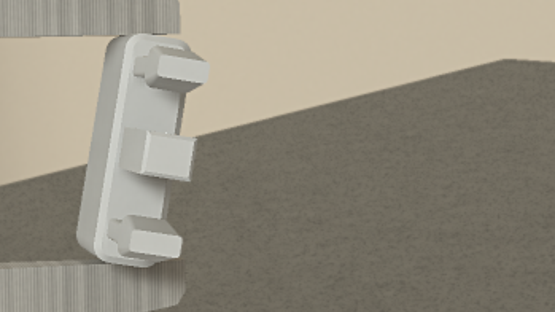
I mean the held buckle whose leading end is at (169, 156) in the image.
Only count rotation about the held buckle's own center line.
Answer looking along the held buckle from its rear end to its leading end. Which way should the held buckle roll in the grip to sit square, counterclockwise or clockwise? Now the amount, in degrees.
Clockwise, 10 deg
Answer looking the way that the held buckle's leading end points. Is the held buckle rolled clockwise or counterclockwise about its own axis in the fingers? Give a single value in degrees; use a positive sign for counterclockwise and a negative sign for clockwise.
+10
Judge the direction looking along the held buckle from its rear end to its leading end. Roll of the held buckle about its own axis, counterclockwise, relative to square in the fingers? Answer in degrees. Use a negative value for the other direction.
+10
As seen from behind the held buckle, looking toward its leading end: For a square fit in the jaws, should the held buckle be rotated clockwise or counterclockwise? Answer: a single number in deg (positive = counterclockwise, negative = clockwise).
-10
